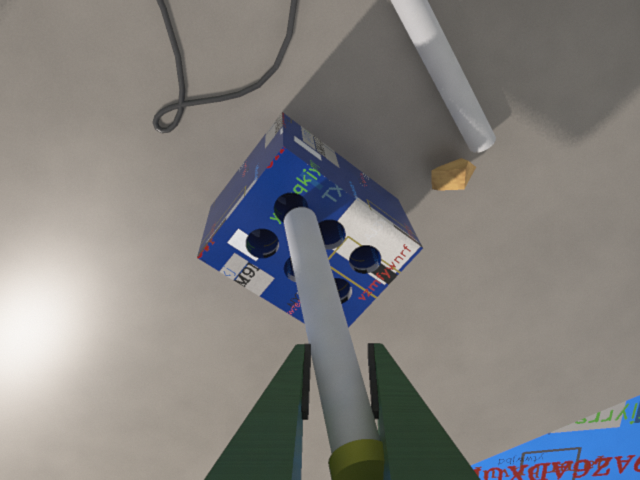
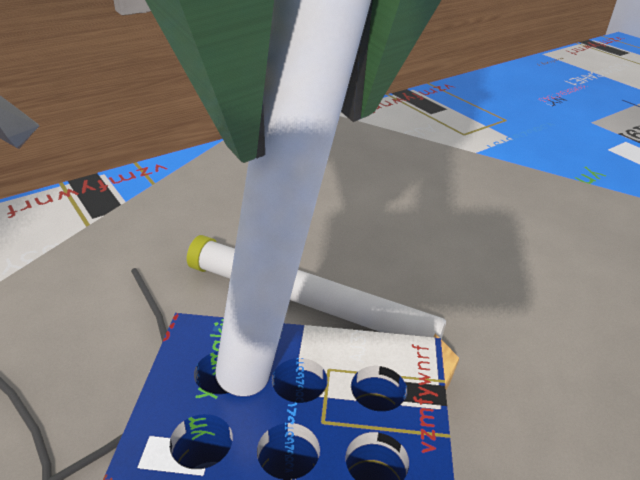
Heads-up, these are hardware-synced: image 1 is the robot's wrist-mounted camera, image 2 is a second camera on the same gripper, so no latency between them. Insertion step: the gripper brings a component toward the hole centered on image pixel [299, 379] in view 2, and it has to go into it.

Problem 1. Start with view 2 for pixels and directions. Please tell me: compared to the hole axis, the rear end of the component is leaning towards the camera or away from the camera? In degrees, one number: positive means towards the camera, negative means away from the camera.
6

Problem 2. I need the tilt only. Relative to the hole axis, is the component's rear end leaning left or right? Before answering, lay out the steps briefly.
Leading end at (242, 374)
50 mm back along its center line: (274, 222)
If it were straight, that would be at (229, 202)
The difference has a component of 45.4 px right
At about 5.38 px/mm, that's 45.4 / 5.38 = 8.4 mm
Its rear end leans asin(8.4 / 50) = 10° that way, so its leading end points left
Answer: Right

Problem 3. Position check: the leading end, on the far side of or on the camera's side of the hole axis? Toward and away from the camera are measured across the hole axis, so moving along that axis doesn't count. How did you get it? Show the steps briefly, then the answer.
View 2: leading end at (242, 374), hole at (299, 379)
View 1: leading end at (299, 219), hole at (329, 234)
Let g be the gap along the axis, d the offset away from view 2's camera, and s the offset to the right in view 2
s ≈ -14.0 mm
In view 2 it looks 1.0 mm out along the axis: 0.63 g + 0.78 d + 0.06 s = 1.0
In view 1 it looks -8.0 mm out along the axis: 0.44 g - 0.71 d + 0.55 s = -8.0
Solving: g = 1.4 mm, d = 1.3 mm
Answer: Far side

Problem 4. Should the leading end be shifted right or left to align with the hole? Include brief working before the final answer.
Leading end at (242, 374), hole at (299, 379)
Gap along the axis ≈ 1.3 mm
Pushed straight in, it lands at (242, 378)
Its miss has a component of 57.3 px left
Scale that way ≈ 4.11 px/mm
Offset = 57.3 / 4.11 = 13.9 mm
Answer: Right
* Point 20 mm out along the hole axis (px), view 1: (333, 258)
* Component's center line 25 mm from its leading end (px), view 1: (309, 258)
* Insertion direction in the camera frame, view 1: [-0.07, -0.44, 0.90]
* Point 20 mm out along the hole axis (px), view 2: (300, 321)
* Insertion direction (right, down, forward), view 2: [-0.03, 0.80, 0.60]
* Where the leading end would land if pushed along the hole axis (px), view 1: (299, 218)

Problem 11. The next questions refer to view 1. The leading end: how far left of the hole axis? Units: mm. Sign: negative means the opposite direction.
10.7

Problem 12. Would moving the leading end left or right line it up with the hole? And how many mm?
10.7 mm right
